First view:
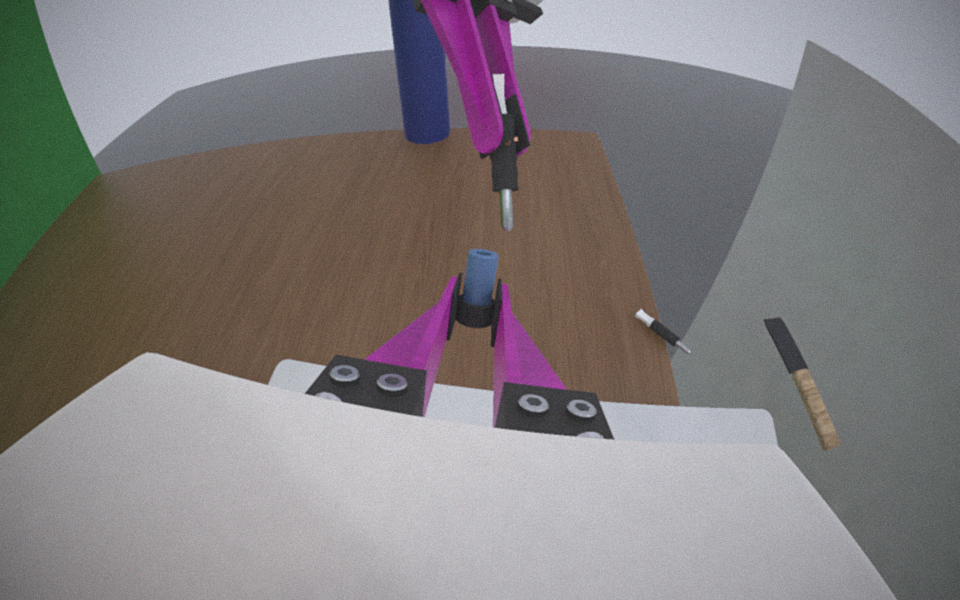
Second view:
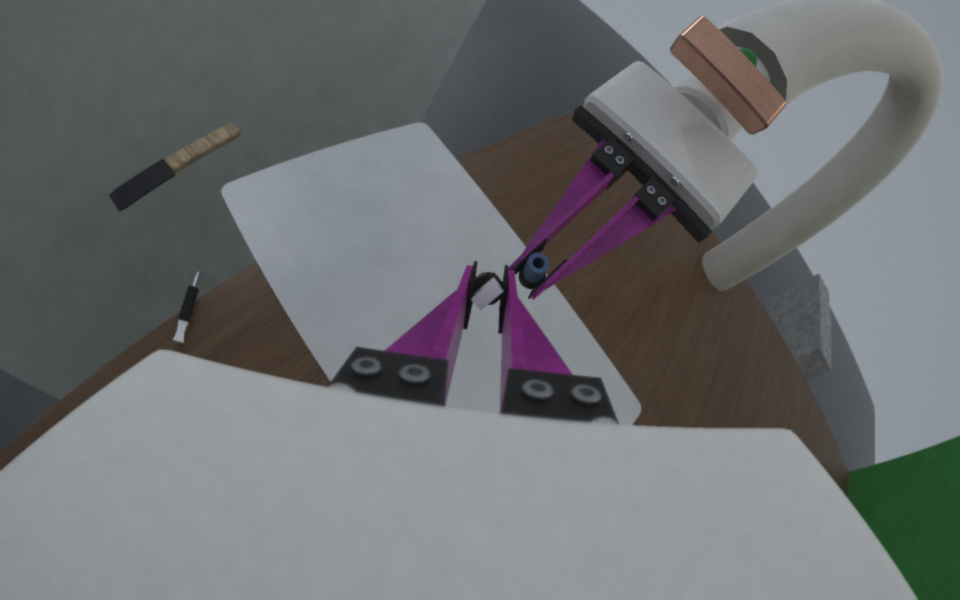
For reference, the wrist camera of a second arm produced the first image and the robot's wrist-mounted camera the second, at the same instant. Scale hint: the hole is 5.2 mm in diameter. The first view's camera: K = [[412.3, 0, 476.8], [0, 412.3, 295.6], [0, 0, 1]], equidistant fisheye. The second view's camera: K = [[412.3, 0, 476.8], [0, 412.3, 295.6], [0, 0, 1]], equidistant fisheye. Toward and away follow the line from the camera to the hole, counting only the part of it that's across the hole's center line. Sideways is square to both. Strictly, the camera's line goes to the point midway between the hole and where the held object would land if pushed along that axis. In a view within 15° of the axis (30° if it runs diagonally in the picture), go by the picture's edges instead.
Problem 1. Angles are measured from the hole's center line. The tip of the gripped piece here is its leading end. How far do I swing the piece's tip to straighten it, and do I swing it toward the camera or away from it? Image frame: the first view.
14°, away from the camera
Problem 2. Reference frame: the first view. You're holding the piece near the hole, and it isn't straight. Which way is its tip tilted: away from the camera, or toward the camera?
toward
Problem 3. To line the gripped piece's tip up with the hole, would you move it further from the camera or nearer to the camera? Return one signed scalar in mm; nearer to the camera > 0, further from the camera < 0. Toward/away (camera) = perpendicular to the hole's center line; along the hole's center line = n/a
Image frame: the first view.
+23.8
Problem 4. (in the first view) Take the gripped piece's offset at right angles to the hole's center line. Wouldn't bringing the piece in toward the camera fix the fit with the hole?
Yes
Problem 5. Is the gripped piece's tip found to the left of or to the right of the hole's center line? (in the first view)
right
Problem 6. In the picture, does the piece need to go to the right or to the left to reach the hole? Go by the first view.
It needs to go to the left.
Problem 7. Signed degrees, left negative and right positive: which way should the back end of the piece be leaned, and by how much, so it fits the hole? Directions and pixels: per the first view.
+11°
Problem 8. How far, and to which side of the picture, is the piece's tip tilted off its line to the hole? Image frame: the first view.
11° to the right
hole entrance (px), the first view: [483, 252]
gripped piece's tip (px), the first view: [507, 230]
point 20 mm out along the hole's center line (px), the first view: [492, 191]
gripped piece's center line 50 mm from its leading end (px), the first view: [500, 103]
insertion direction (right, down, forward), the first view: [-0.14, 0.92, 0.35]
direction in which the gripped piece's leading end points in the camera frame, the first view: [0.05, 0.99, 0.11]
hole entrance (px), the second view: [538, 262]
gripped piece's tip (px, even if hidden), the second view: [488, 282]
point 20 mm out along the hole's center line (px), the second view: [546, 248]
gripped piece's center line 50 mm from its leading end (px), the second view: [487, 292]
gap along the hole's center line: 3.8 mm
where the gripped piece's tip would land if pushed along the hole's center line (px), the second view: [488, 284]
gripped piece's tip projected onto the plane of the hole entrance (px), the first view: [505, 240]
